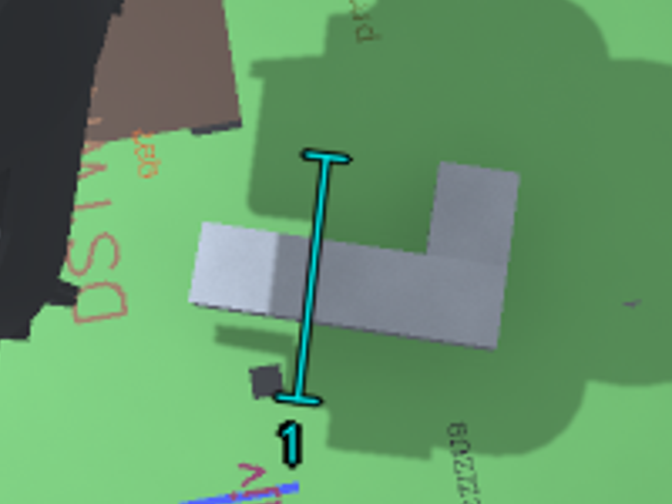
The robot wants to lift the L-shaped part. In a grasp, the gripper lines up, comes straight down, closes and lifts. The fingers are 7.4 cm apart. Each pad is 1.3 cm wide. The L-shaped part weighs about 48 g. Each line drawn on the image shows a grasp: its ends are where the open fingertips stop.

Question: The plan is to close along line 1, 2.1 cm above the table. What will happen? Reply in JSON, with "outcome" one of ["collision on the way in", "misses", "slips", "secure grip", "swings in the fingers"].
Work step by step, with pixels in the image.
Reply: Open fingertips: (297, 399) and (326, 156)
Way in: clear.
Between the pads: nothing. They close 0.4 cm short of it.
Answer: {"outcome": "misses"}
